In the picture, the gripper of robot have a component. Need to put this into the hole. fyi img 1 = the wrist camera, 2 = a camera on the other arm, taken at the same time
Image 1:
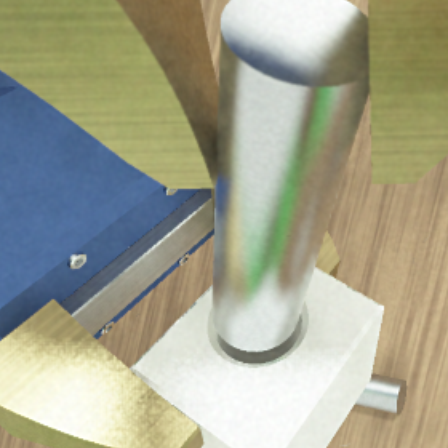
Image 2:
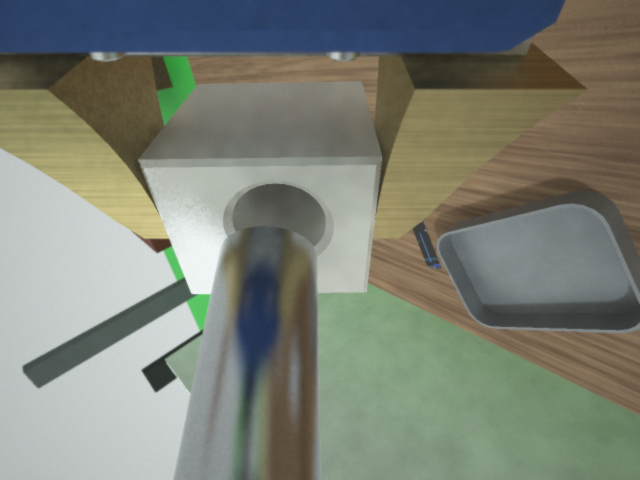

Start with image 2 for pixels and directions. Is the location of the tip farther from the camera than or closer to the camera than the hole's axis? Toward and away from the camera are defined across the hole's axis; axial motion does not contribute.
farther

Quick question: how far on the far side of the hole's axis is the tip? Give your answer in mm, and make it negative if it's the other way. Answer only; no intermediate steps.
1.7

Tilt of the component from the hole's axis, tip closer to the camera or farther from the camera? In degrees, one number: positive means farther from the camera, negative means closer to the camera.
-9

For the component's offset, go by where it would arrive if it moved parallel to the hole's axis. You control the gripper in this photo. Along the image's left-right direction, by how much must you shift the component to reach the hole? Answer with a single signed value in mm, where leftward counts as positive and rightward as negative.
-1.3 mm

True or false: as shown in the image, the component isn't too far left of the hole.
False

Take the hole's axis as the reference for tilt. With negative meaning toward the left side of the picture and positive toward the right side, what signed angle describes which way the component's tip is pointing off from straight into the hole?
-3°

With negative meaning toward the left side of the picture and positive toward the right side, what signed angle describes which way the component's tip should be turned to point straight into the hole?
+3°

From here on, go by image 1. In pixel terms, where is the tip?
[256, 310]

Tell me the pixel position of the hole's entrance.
[258, 320]

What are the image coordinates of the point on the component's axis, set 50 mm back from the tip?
[274, 205]

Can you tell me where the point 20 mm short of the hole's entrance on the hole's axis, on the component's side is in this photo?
[253, 282]

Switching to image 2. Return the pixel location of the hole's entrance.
[278, 228]

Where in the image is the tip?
[269, 257]

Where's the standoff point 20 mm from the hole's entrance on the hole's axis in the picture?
[270, 286]

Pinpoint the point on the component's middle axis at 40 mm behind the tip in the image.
[252, 444]

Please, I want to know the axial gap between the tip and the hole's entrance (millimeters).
9.6 mm

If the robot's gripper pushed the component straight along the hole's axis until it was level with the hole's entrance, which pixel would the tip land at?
[273, 232]

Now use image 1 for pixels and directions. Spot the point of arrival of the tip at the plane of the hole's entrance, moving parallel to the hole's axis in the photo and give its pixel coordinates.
[258, 327]
